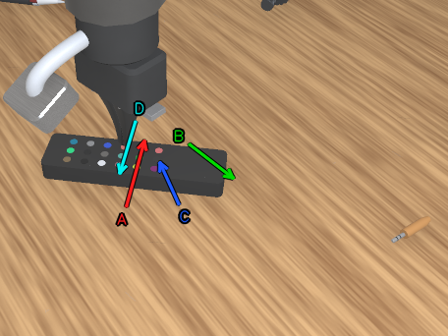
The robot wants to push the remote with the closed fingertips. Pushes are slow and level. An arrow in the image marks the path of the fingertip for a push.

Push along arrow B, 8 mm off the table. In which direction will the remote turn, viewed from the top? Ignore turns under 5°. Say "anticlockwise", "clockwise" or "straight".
clockwise
